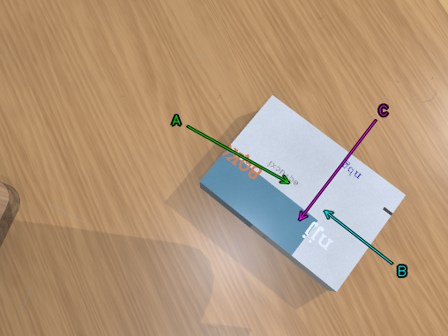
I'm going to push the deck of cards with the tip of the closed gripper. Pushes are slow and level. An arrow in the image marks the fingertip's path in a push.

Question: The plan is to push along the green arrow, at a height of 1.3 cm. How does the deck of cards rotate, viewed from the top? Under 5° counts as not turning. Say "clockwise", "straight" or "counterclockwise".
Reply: straight

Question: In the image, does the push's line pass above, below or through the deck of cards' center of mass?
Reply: Through it

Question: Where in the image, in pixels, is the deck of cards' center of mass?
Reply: (299, 191)

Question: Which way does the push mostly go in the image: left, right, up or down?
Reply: right
